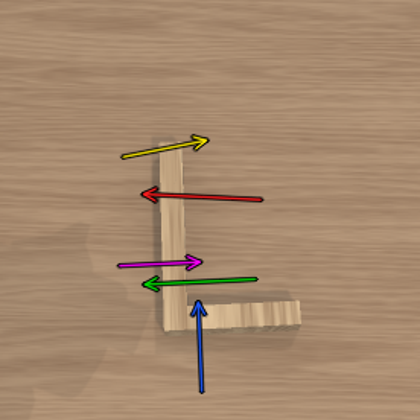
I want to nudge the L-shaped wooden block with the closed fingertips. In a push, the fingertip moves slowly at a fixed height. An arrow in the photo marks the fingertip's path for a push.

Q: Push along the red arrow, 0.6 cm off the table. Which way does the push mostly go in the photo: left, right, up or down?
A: left

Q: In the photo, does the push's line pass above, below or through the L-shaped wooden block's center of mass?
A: Above it

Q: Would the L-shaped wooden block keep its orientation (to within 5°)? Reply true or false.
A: false
